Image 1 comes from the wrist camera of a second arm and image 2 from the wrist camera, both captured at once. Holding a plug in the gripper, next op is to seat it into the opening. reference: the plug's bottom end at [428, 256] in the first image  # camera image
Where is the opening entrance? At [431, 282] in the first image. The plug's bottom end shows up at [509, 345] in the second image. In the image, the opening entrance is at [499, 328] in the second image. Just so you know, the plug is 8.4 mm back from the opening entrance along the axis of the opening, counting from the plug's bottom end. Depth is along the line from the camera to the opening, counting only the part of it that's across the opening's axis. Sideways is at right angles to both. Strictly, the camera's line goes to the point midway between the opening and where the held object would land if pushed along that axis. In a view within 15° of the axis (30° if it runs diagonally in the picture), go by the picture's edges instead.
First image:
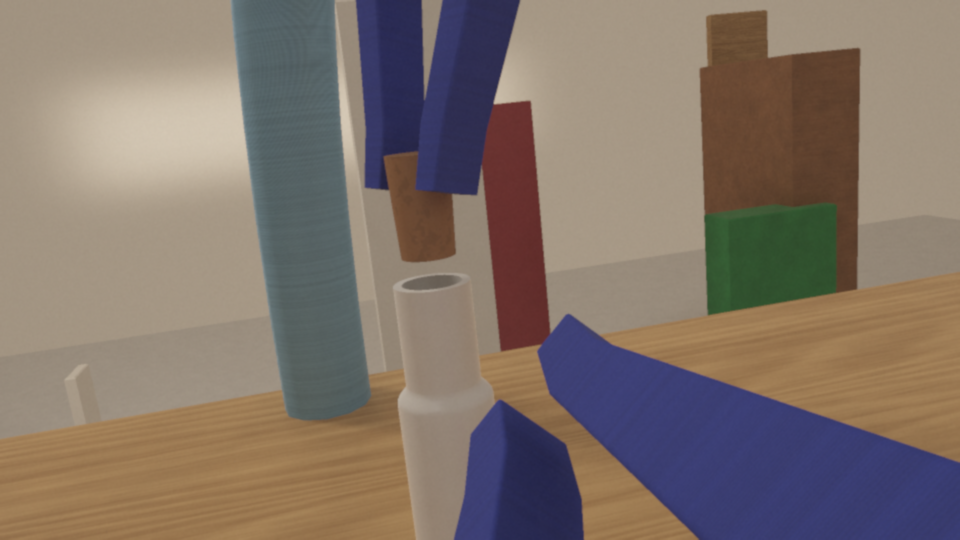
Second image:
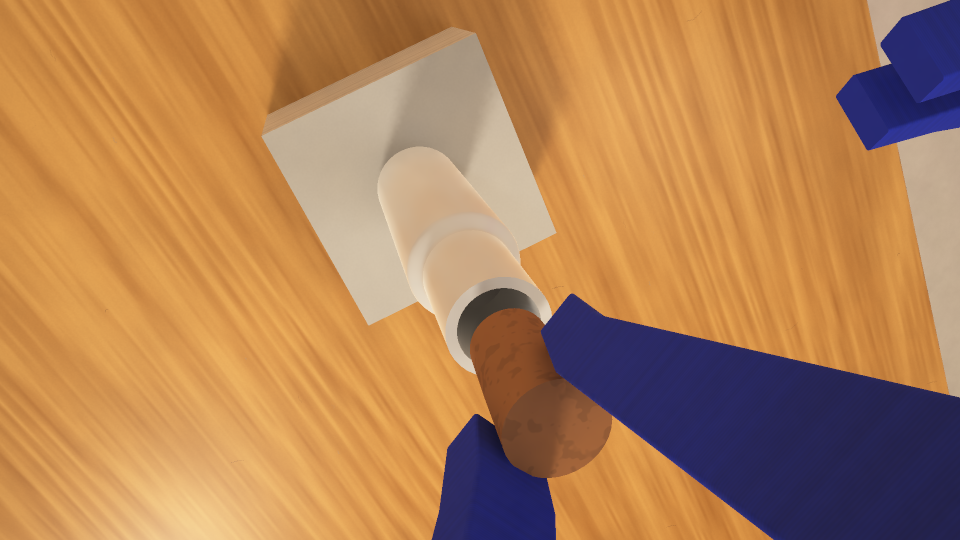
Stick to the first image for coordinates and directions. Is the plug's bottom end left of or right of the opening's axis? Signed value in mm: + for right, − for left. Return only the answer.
0.0
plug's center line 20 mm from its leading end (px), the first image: [421, 191]
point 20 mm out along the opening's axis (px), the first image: [424, 218]
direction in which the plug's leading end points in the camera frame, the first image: [0.10, 0.97, 0.22]
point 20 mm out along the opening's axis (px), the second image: [524, 372]
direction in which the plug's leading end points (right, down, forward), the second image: [-0.21, -0.36, 0.91]
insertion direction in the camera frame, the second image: [-0.21, -0.36, 0.91]
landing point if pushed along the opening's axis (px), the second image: [499, 328]
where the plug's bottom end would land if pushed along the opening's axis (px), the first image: [431, 282]
